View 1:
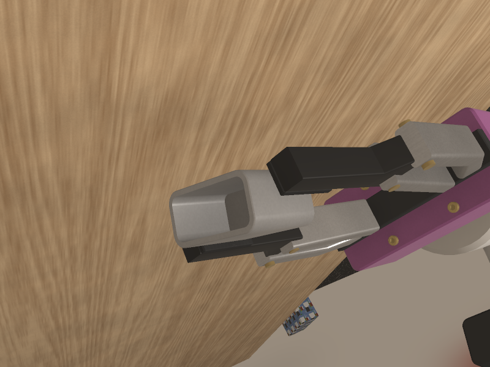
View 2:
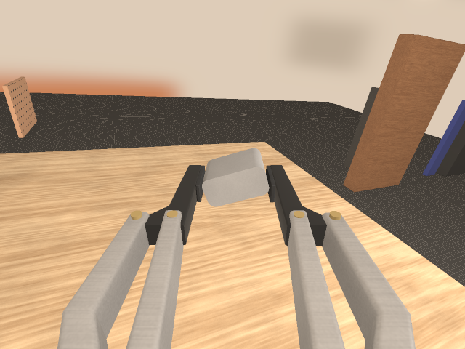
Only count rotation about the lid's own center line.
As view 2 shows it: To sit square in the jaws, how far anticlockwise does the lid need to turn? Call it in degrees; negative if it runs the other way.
-16.9

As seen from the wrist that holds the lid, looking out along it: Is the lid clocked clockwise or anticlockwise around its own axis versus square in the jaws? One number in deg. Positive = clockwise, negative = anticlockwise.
-16.9
